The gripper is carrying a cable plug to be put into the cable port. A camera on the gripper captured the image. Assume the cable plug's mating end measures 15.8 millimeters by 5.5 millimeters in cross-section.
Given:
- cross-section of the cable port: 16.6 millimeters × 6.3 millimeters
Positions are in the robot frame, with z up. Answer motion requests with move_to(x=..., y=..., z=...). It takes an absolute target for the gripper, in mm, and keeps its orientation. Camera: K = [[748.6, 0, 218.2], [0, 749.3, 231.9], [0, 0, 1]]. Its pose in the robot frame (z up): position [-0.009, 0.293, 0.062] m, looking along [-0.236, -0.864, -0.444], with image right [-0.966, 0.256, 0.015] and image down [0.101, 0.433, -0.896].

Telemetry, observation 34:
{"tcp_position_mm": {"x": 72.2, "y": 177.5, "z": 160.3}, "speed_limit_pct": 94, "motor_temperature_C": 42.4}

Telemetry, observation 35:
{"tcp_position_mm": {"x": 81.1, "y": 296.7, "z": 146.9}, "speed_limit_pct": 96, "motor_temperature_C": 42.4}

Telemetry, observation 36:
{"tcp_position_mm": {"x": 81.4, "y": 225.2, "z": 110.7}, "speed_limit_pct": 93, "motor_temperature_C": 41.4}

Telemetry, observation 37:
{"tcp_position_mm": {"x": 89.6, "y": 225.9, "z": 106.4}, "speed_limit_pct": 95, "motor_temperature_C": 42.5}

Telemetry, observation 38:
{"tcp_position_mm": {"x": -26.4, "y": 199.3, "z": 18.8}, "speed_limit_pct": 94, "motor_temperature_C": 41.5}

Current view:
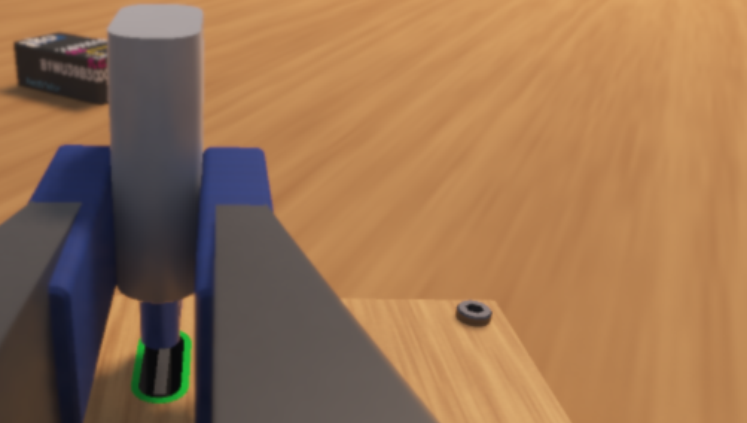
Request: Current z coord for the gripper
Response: 18.8
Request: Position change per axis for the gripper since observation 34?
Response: {"x": -98.6, "y": 21.8, "z": -141.5}
